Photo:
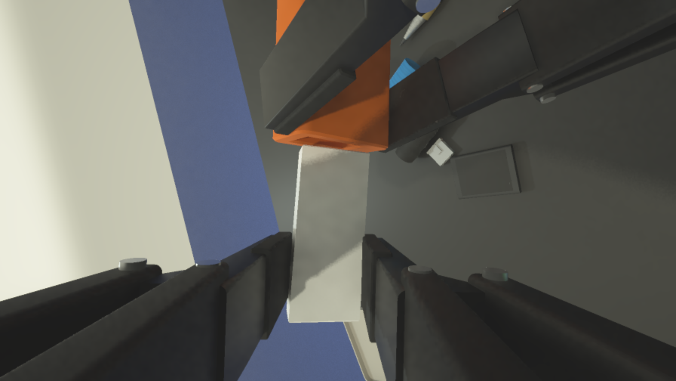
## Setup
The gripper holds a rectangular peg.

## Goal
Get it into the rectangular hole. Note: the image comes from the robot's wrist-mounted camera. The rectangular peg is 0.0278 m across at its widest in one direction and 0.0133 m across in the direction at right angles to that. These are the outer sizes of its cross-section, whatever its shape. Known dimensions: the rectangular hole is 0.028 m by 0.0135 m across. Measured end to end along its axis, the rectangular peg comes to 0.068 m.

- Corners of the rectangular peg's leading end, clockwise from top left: [303, 144], [368, 152], [359, 157], [300, 150]
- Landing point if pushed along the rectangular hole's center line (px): [333, 144]

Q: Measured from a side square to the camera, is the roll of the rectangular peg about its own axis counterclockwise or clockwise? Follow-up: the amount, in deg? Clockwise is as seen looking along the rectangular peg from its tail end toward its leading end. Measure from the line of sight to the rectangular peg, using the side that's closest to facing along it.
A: Clockwise, 12°

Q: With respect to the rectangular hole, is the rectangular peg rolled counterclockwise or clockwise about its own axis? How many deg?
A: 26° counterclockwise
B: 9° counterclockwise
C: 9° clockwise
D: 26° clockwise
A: A
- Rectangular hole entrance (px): [327, 144]

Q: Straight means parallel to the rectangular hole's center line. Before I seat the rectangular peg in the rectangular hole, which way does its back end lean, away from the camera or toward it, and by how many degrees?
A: Toward the camera, by 3 degrees.

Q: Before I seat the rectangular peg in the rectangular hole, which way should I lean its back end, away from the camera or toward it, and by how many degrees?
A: Away from the camera, by 3 degrees.

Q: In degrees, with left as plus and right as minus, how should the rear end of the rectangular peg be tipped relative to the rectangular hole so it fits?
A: -2°

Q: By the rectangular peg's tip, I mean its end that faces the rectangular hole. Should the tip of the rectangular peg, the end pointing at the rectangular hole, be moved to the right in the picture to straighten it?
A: No

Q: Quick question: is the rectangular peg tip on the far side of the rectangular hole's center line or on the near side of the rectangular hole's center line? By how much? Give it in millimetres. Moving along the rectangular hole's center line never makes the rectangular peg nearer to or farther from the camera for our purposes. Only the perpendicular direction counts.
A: Can't tell exactly from this view: probably between 7.0 mm to the near side and 3.0 mm to the far side. I'd look again from closer, or from another side.
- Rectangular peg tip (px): [333, 151]
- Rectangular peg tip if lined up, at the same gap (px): [327, 151]

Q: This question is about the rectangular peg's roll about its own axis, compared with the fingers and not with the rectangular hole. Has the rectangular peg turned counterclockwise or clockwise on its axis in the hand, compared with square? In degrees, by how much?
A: Clockwise, 13°
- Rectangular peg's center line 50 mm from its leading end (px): [325, 271]
